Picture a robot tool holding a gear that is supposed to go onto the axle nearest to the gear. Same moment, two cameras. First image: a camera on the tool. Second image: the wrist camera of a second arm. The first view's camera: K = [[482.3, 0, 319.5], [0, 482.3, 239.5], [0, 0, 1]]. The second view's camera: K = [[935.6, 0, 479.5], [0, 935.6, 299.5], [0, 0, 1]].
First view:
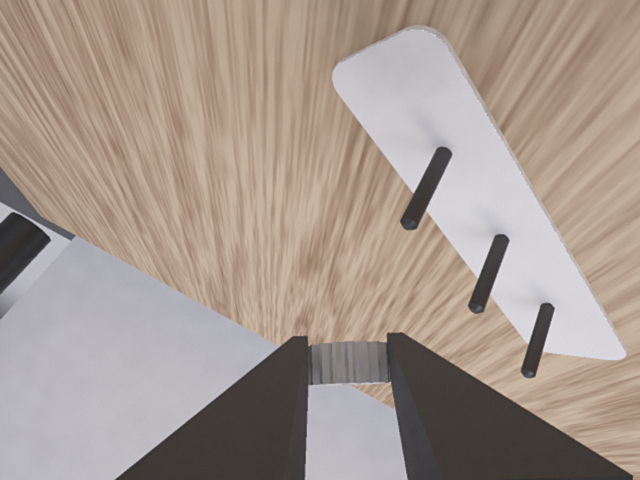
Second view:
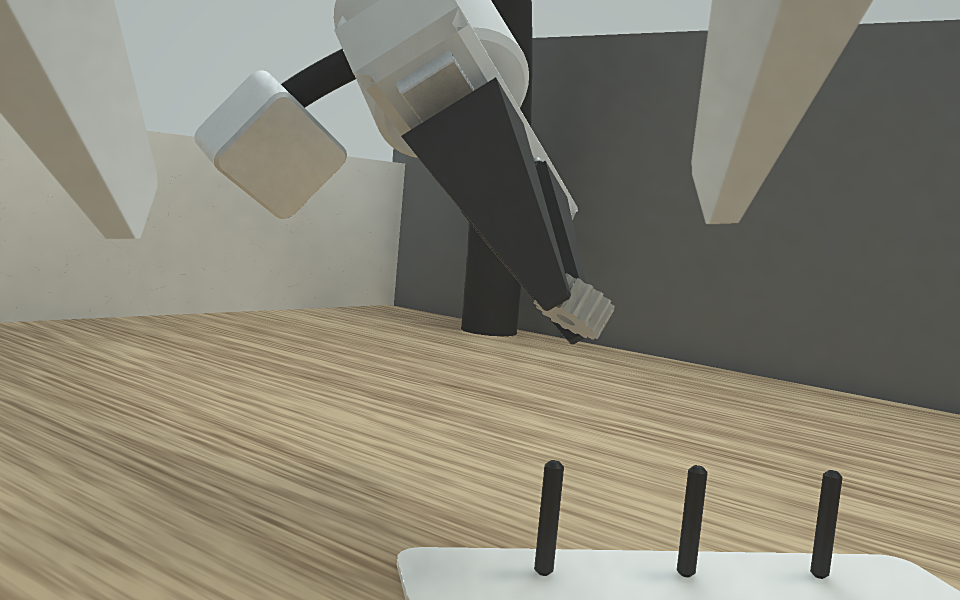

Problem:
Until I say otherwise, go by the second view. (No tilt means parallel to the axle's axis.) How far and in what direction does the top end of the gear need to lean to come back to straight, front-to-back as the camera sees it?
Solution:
21° toward the camera

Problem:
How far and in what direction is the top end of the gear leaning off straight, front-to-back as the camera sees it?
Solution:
21° away from the camera

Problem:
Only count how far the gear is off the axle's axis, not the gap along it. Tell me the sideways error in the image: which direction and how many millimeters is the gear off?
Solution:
Left, 1.1 mm

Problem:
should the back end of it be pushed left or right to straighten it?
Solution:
left

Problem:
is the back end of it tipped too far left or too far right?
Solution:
right
